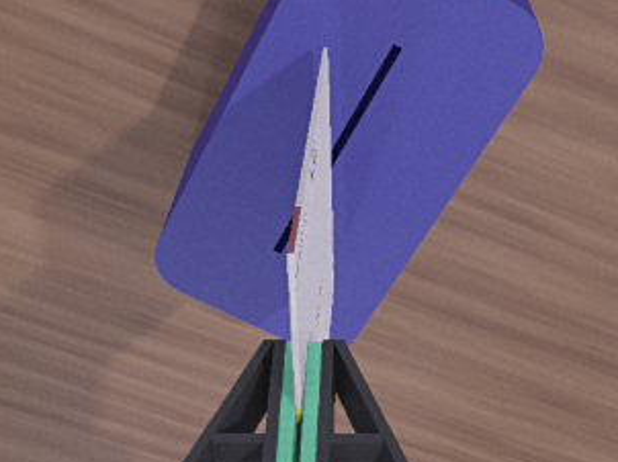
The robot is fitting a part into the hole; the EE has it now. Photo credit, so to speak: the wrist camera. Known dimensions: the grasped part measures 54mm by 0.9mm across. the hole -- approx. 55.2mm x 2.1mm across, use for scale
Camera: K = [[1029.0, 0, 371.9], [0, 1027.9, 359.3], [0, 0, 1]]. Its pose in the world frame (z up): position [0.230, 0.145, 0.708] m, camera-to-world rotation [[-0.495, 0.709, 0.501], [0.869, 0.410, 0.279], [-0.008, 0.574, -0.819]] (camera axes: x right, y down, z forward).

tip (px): (329, 174)
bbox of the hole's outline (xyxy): [273, 44, 402, 253]
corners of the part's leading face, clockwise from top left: (323, 55), (328, 55), (333, 279), (329, 279)
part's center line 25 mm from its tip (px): (322, 228)
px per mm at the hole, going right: 4.6
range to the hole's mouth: 22.8 cm
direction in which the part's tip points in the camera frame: [0.02, -0.56, 0.83]
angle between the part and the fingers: 11°
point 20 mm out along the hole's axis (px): (329, 196)
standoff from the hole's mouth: 7 mm
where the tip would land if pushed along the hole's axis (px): (330, 161)
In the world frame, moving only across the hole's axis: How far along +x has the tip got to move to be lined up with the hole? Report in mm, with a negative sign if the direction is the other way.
-2
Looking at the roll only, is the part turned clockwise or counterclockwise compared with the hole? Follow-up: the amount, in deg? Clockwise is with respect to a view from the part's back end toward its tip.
30° counterclockwise
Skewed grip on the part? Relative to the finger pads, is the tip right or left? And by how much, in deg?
1° right
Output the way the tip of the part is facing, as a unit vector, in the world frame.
[0.01, 0.02, -1.00]
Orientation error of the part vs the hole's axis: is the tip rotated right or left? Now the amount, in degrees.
1° right
